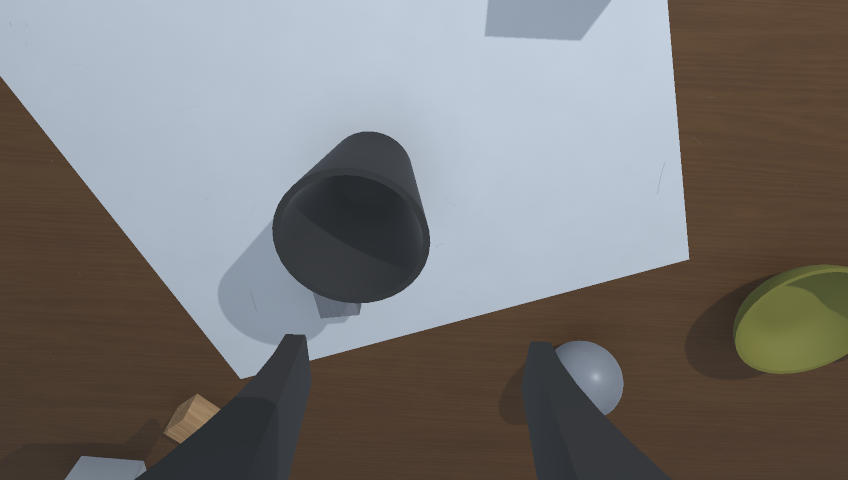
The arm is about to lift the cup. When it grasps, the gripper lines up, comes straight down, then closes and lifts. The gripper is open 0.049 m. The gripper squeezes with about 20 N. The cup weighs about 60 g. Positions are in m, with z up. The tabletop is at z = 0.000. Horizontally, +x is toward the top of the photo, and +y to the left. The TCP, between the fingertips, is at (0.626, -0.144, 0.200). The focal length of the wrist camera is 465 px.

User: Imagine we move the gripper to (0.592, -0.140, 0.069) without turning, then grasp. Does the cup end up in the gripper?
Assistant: Yes.

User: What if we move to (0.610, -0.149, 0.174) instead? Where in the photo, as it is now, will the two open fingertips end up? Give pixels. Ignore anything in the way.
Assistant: (354, 330) and (522, 335)

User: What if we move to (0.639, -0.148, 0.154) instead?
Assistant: (354, 212) and (518, 217)

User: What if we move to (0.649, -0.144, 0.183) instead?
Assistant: (312, 231) and (523, 238)

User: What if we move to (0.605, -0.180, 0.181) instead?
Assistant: (461, 363) and (633, 369)

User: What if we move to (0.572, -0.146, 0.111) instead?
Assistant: (374, 299) and (483, 302)

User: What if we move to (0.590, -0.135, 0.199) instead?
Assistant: (294, 452) and (477, 457)

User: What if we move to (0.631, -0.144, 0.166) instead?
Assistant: (333, 256) and (506, 262)

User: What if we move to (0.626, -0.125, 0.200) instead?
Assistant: (229, 357) and (445, 363)
